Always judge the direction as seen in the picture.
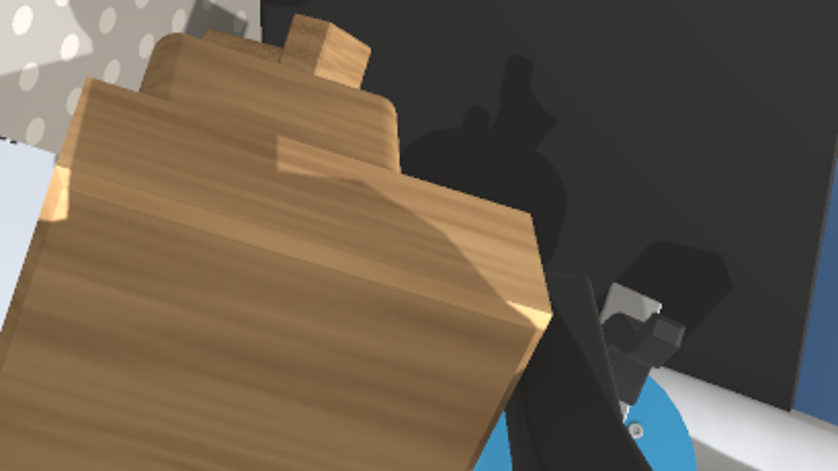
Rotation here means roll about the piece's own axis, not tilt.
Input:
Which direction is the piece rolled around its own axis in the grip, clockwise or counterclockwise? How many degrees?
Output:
19 degrees clockwise
